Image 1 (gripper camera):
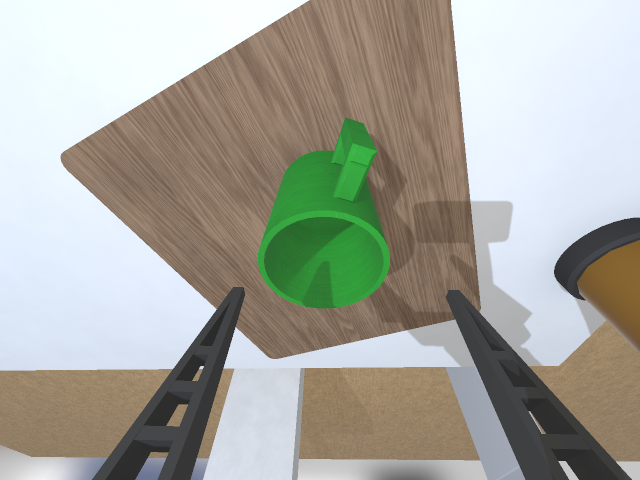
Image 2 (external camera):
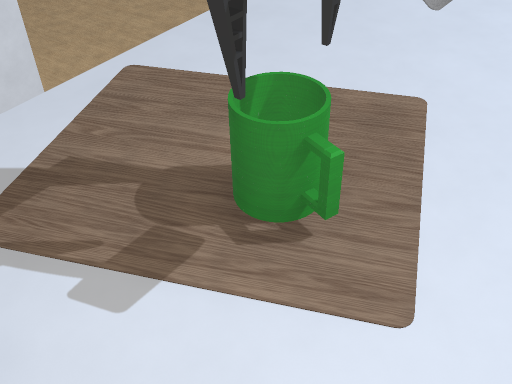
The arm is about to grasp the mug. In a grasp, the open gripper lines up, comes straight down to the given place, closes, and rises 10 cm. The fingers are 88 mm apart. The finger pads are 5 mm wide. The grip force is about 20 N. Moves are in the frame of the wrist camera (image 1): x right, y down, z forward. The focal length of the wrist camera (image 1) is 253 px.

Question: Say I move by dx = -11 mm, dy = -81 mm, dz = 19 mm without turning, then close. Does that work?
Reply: No.

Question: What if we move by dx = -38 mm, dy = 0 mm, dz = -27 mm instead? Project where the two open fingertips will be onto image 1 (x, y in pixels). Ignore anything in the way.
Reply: (106, 307) and (373, 311)

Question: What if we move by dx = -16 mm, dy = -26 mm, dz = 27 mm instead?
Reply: (230, 232) and (392, 234)

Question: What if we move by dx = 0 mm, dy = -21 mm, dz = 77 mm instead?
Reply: (275, 241) and (394, 243)

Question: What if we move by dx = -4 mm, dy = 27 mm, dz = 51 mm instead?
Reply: (261, 316) and (400, 318)

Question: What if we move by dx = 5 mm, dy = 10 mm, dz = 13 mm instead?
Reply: (263, 305) and (445, 308)

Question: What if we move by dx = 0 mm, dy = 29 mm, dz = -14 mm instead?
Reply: (233, 373) and (466, 378)

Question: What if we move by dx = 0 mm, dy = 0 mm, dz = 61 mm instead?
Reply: (271, 272) and (401, 274)

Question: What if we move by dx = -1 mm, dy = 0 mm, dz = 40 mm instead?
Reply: (263, 277) and (412, 279)
